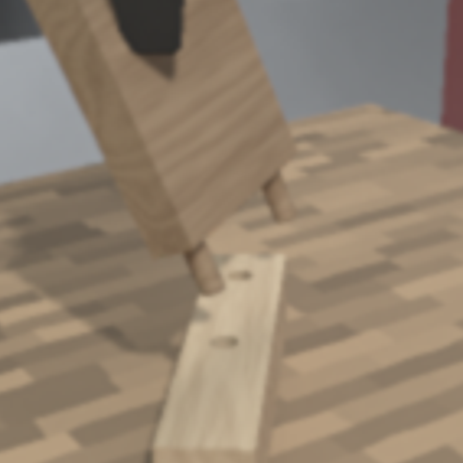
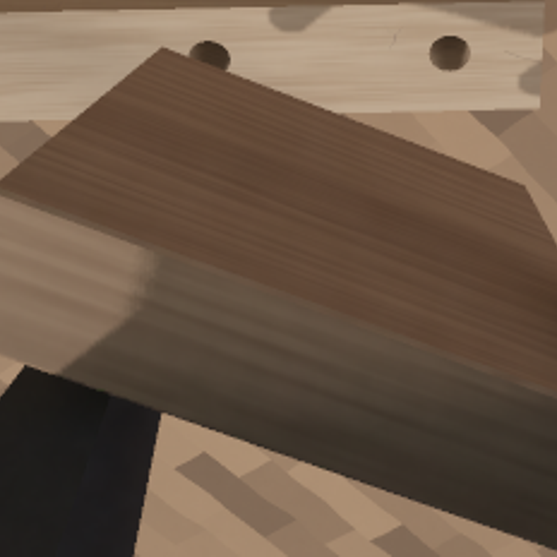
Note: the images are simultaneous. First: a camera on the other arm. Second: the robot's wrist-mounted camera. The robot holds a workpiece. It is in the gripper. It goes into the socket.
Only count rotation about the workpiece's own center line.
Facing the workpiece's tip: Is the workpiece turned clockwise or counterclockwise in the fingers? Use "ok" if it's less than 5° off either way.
Counterclockwise

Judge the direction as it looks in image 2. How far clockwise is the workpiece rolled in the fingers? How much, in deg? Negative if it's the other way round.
23

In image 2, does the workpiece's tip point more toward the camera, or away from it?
Away
